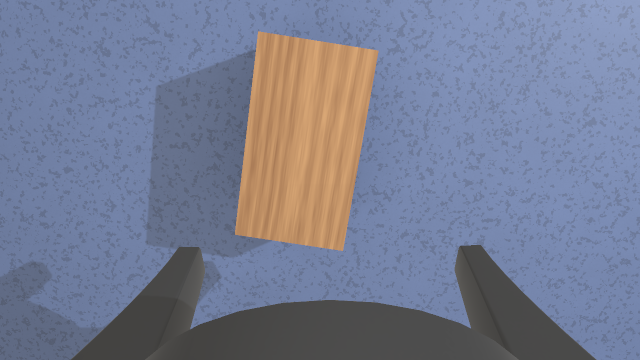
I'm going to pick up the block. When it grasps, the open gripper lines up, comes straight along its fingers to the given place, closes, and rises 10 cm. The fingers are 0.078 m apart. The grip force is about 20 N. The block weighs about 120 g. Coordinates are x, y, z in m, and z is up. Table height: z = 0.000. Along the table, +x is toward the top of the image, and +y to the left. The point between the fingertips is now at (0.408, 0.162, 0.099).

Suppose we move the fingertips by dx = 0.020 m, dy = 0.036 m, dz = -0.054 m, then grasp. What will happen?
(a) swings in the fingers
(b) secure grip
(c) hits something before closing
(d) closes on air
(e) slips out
c

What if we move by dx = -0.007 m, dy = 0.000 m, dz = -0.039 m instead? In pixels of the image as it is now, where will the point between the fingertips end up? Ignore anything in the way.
(328, 235)

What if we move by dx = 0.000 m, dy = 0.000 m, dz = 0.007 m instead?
(329, 268)

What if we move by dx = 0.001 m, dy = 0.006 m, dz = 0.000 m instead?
(309, 254)
